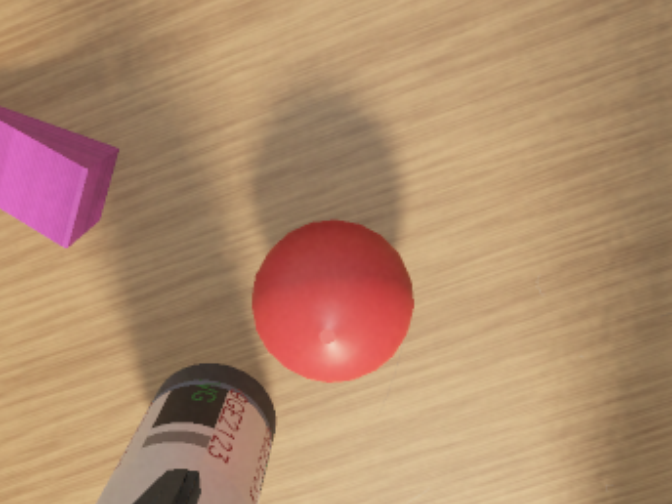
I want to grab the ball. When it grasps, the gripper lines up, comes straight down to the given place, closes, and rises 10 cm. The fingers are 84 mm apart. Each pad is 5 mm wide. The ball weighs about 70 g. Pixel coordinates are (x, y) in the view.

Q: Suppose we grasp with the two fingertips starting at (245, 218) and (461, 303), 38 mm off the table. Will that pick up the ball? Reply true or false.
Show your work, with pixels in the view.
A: Way in: clear.
The fingers overlap it by 16 mm from their tips.
They meet a corner or a slope.
That's too steep for friction to hold.
Answer: false
